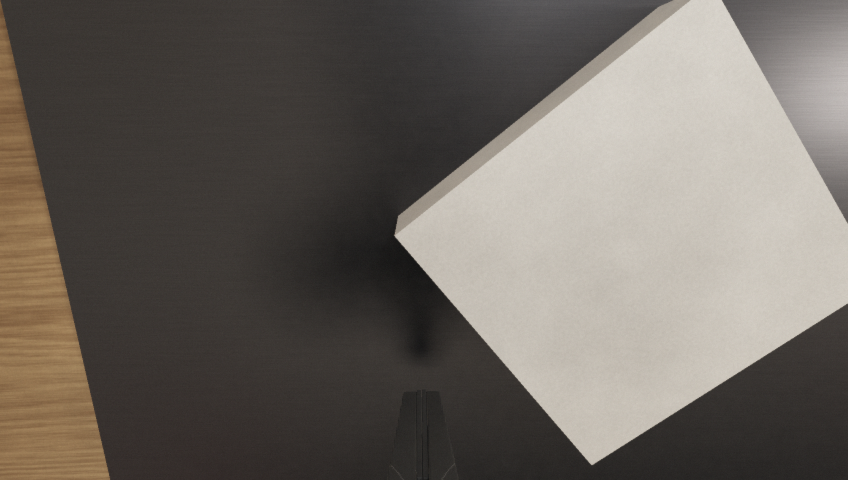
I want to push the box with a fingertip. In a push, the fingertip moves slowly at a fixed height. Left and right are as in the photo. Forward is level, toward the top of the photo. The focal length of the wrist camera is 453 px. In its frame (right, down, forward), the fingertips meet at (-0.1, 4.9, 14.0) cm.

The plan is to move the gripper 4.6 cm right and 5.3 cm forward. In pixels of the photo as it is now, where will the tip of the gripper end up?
(586, 234)

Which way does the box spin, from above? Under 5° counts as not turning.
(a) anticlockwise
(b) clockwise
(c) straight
b
